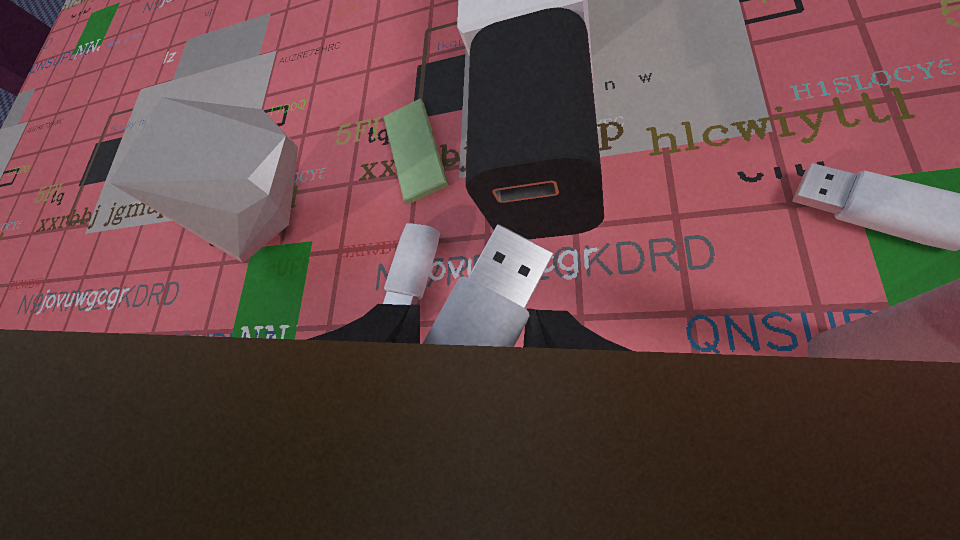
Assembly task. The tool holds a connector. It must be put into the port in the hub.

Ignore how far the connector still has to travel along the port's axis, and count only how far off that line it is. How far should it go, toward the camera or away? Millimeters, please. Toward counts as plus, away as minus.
-4.3 mm
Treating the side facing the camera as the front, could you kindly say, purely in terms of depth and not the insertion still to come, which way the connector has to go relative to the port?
Toward the back
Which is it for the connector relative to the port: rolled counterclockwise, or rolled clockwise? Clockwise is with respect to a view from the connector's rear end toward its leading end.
Clockwise
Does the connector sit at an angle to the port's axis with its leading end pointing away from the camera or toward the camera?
Toward
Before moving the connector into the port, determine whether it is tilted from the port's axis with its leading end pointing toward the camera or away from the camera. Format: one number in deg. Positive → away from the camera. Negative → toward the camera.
-6
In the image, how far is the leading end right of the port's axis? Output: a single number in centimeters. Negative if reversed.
-0.05
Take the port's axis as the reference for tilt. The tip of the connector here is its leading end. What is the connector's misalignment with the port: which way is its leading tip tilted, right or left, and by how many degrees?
Right, 29 degrees
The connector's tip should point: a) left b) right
a
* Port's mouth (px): (525, 192)
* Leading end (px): (524, 240)
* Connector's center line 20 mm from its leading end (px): (475, 332)
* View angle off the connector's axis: 75°
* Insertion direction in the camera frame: [0.01, -0.94, 0.33]
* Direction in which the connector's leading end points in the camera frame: [0.48, -0.87, 0.15]
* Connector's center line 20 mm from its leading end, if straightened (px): (527, 344)
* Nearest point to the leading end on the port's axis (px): (527, 248)
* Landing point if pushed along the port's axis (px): (523, 181)
